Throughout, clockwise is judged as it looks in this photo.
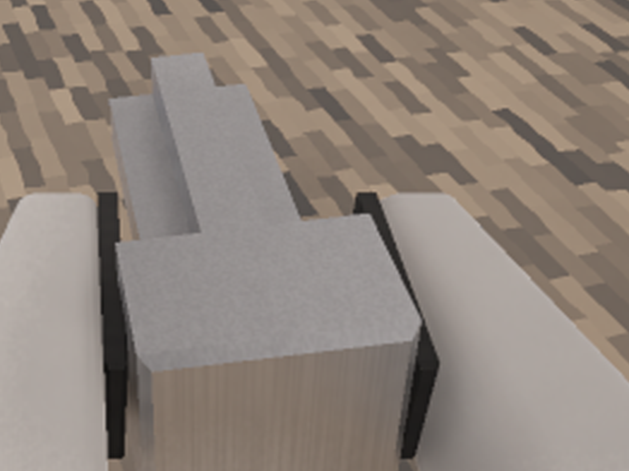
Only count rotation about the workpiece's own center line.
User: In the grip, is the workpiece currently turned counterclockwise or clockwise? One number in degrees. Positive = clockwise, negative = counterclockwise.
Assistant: -4
